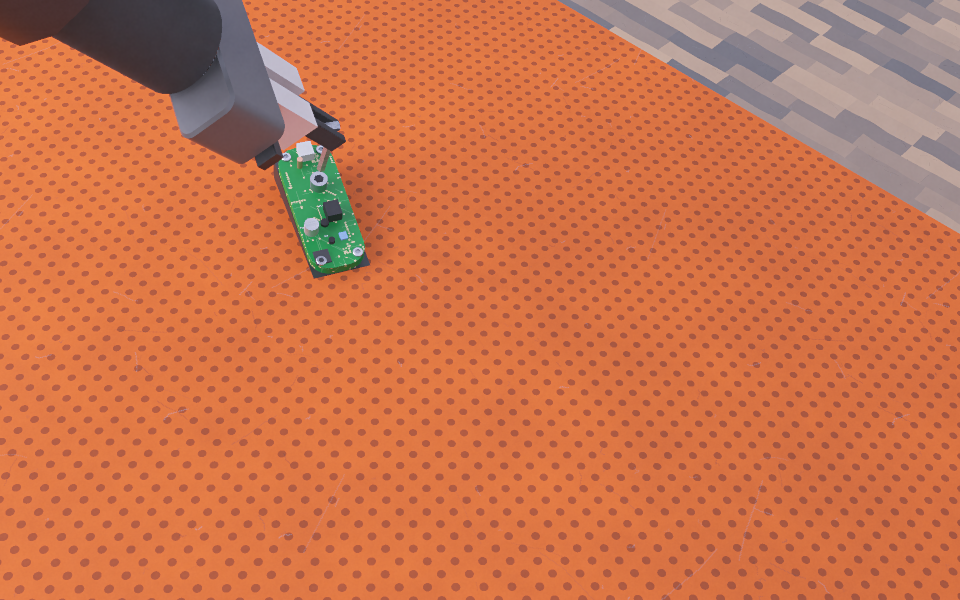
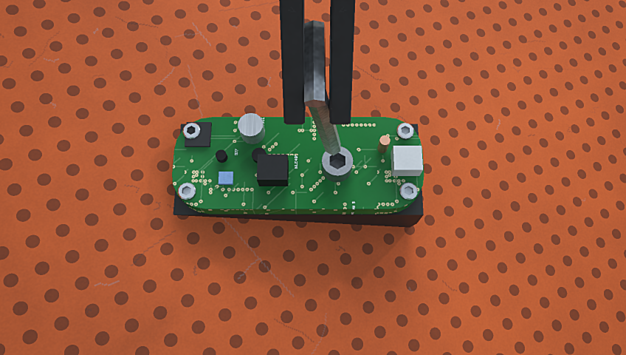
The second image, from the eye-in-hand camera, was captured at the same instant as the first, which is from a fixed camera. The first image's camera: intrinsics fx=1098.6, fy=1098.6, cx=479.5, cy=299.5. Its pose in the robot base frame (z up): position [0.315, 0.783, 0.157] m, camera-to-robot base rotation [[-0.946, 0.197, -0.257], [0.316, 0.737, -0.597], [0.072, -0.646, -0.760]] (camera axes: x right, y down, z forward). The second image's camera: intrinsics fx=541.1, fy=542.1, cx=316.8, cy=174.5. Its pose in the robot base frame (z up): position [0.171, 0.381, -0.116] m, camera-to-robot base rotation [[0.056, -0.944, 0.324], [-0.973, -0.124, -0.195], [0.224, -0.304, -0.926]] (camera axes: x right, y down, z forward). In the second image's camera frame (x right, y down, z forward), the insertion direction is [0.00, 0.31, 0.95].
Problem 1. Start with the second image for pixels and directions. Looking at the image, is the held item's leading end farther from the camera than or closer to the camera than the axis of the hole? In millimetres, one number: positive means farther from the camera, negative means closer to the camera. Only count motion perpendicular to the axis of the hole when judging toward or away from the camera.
-0.4
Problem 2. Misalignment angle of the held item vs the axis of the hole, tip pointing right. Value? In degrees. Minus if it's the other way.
6
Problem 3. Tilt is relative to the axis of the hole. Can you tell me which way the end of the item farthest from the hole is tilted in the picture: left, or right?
Left
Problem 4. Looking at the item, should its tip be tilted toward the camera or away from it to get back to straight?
toward
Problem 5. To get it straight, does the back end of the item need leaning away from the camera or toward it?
Away from the camera
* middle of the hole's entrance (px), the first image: (318, 178)
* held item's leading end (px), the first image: (320, 168)
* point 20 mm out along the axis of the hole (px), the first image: (319, 157)
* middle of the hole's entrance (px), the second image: (337, 160)
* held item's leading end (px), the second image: (333, 147)
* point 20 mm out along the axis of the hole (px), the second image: (340, 136)
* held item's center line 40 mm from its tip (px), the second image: (317, 98)
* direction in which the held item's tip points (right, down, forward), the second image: [0.12, 0.22, 0.97]
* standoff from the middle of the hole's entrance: 12.0 mm
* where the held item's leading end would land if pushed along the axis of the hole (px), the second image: (332, 161)
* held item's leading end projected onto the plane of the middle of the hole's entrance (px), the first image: (320, 180)
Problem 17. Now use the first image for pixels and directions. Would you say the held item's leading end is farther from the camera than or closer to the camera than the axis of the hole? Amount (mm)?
closer, 1.5 mm
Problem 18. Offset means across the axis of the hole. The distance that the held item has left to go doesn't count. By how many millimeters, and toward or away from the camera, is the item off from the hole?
1.5 mm toward the camera.
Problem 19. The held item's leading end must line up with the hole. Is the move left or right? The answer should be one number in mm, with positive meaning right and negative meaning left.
-0.8
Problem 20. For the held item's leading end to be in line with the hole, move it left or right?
left
